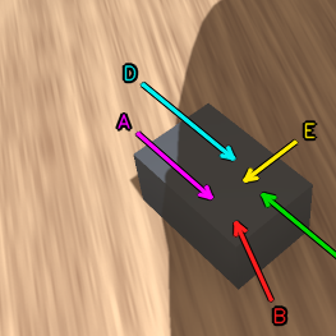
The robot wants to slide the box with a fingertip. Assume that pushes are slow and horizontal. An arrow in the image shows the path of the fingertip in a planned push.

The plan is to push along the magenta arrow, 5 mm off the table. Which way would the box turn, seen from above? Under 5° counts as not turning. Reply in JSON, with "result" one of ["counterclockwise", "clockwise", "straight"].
{"result": "straight"}
